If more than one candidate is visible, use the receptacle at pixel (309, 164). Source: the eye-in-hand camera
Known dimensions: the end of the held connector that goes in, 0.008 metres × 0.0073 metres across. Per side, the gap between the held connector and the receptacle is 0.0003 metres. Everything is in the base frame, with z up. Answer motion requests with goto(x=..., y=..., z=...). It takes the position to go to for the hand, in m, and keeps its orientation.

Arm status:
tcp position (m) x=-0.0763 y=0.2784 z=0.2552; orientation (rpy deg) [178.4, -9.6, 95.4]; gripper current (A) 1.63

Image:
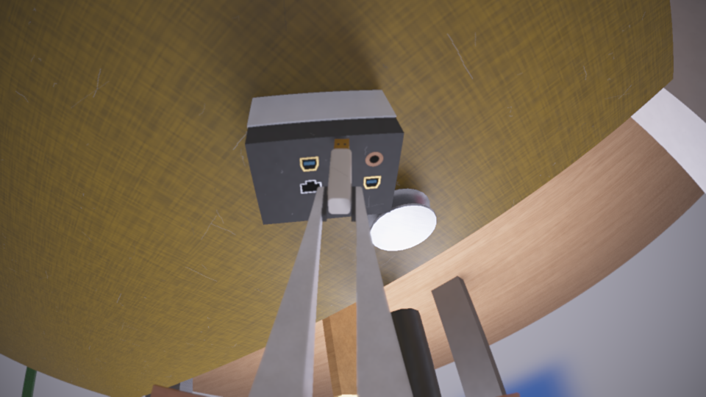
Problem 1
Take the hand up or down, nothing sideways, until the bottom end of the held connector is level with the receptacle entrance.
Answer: goto(x=-0.0763, y=0.2784, z=0.2532)
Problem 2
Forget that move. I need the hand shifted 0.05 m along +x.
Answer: goto(x=-0.0263, y=0.2784, z=0.2552)
